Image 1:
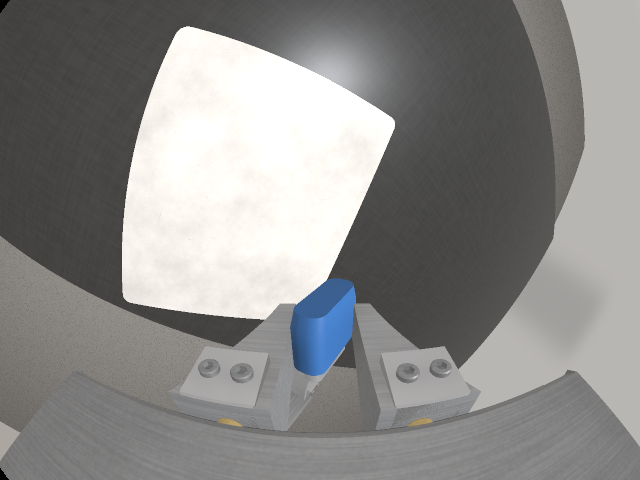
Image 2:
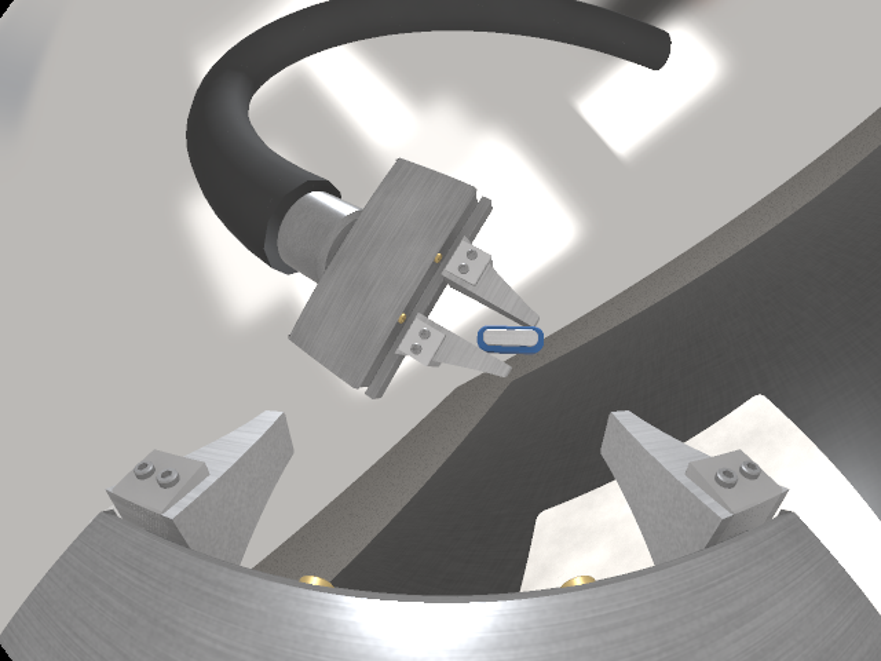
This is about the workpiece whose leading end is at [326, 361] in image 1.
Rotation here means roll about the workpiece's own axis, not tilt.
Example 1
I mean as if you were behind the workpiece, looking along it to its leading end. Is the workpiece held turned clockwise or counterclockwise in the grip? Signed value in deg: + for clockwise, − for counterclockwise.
28
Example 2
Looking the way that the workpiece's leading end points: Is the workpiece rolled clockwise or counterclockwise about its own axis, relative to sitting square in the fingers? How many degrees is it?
Clockwise, 28 degrees
